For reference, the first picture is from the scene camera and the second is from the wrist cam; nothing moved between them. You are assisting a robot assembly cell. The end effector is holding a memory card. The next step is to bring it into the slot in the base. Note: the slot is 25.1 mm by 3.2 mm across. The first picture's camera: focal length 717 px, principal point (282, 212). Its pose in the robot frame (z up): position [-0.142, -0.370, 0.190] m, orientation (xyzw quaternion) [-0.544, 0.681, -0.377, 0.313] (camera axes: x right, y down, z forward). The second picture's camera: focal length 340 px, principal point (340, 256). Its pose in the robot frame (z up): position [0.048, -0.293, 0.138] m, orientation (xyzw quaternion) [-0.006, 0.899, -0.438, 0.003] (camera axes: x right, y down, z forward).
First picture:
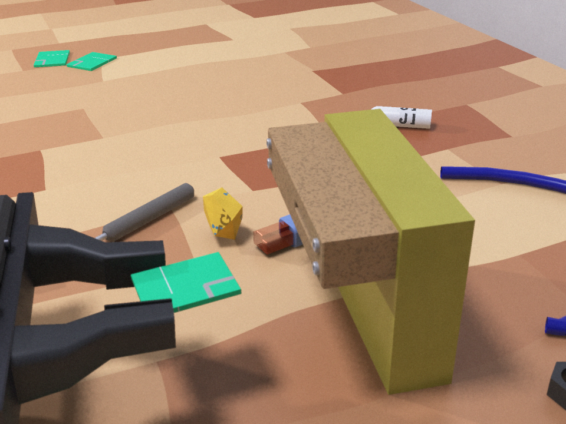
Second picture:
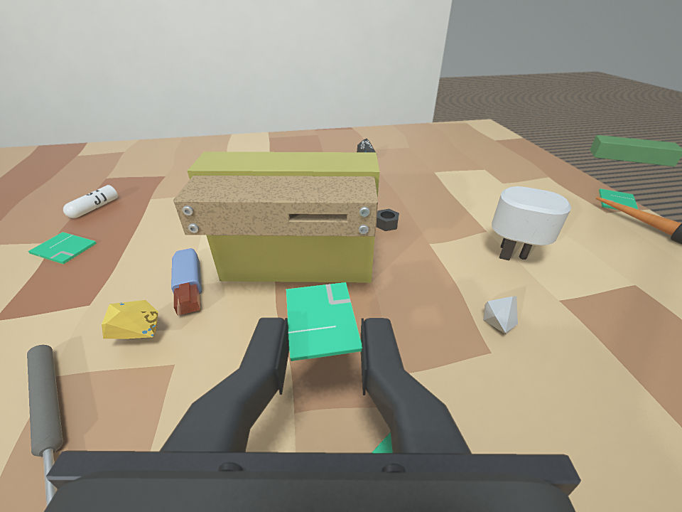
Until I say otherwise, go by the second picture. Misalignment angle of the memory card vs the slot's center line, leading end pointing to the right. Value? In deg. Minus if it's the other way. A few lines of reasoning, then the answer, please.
Leading end at (316, 287)
30 mm back along its center line: (326, 349)
If it were straight, that would be at (309, 349)
The difference has a component of 16.1 px to the right
At about 3.0 px/mm, that's 16.1 / 3.0 = 5.4 mm
Its tail end leans asin(5.4 / 30) = 10° that way, so its leading end points to the left
So: -10

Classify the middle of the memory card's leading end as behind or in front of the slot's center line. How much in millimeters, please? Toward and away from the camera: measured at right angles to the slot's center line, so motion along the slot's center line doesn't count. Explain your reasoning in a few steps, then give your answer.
The second picture: leading end at (316, 287), slot at (318, 217)
The first picture: leading end at (229, 272), slot at (303, 222)
Let g be the gap along the axis, d the offset away from the second picture's camera, and s the offset to the right in the second picture
s ≈ 2.5 mm
In the second picture it looks 27.5 mm out along the axis: 0.53 g + 0.85 d - 0.01 s = 27.5
In the first picture it looks 27.3 mm out along the axis: 0.98 g + 0.13 d - 0.15 s = 27.3
Solving: g = 26.1 mm, d = 16.1 mm
So: 16.1 mm behind

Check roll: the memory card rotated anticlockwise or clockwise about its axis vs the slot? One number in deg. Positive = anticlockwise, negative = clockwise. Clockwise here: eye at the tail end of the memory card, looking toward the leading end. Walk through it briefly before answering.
Across its leading end, its midline runs from (286, 290) to (345, 283)
Matched to the slot, that would run from (286, 290) to (345, 283)
So it's rolled about 0°
So: 0

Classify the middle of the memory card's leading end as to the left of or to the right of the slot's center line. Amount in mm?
2.5 mm right

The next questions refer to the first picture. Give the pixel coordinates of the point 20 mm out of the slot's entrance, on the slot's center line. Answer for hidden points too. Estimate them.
(245, 229)

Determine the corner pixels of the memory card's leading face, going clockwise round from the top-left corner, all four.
(218, 251), (241, 288), (241, 293), (219, 256)

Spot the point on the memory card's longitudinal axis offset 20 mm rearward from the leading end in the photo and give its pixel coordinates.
(173, 287)

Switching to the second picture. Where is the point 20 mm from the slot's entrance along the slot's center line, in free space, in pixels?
(314, 245)

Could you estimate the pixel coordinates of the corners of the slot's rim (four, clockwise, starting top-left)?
(288, 214), (347, 215), (347, 221), (289, 220)

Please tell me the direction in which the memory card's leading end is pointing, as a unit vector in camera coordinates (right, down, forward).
[-0.16, -0.63, 0.76]

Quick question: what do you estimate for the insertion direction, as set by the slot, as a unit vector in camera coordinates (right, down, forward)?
[0.01, -0.62, 0.79]

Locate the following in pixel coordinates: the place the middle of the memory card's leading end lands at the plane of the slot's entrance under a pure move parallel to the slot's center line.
(320, 248)

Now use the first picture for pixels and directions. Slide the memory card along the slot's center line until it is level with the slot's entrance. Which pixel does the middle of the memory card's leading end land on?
(303, 261)
